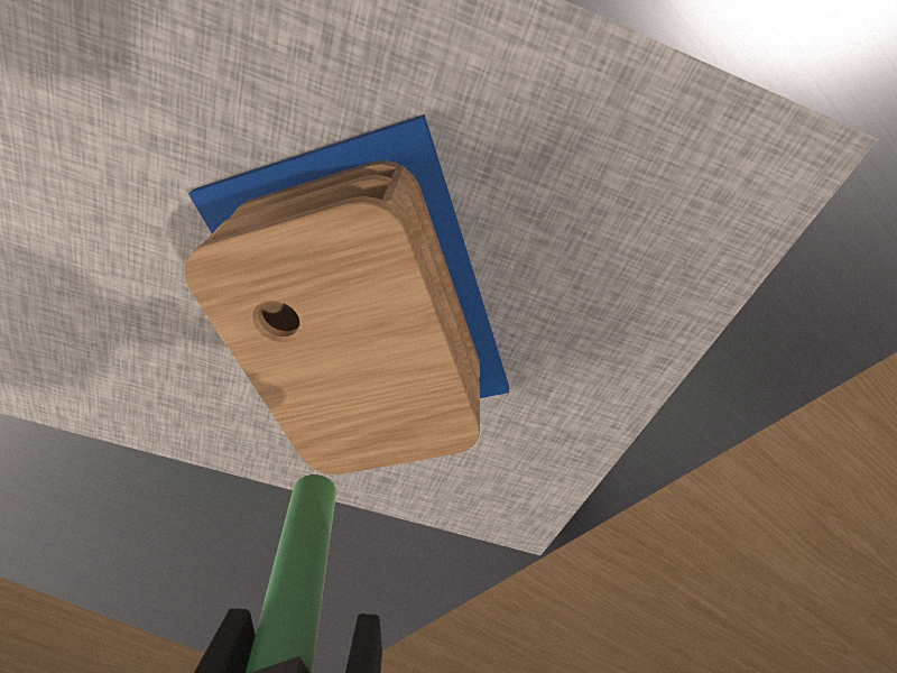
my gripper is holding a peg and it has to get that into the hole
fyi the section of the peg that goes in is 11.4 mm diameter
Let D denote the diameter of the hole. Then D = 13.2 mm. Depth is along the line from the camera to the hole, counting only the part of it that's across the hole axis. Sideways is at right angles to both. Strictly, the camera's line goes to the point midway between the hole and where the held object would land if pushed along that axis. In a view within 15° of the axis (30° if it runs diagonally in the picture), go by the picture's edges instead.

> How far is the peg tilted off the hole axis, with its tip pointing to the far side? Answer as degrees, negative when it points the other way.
17
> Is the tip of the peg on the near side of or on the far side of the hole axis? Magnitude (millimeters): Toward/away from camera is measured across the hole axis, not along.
13 mm to the far side
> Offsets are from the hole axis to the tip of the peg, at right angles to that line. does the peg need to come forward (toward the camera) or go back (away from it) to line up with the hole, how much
forward, 13 mm
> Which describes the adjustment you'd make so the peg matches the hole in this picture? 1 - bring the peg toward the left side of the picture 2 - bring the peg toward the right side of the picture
1
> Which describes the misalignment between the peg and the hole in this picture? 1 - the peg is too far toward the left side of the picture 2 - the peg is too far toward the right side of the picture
2
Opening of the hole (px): (277, 321)
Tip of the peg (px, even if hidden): (315, 489)
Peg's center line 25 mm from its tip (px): (301, 558)
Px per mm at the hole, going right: 3.3
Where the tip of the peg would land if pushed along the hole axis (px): (349, 382)
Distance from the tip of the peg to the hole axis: 31 mm
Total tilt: 17 degrees
